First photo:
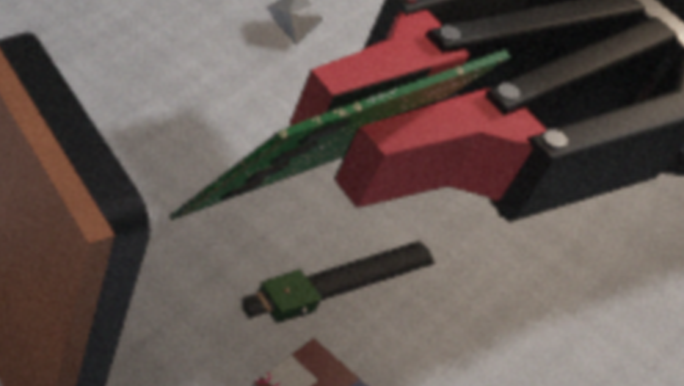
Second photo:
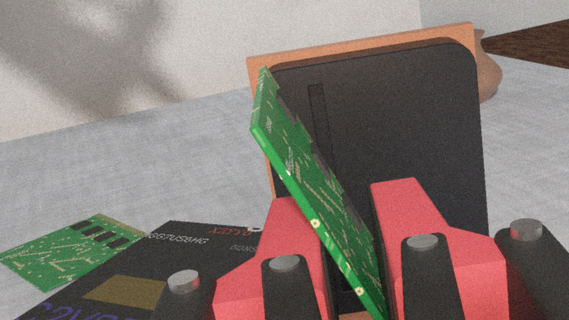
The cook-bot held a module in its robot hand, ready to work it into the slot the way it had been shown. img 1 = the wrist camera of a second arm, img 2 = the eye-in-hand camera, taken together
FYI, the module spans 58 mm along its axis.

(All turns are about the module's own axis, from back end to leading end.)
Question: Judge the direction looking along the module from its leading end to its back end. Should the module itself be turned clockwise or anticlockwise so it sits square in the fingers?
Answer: Anticlockwise
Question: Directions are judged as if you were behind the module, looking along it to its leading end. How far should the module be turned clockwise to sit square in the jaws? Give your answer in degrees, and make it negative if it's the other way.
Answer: +21.7
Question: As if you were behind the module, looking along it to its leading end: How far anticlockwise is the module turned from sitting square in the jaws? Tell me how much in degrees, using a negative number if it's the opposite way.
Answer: +21.7
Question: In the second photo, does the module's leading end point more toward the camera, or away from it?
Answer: Away
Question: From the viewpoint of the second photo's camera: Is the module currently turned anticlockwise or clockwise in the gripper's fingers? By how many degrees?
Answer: Anticlockwise, 21.7°
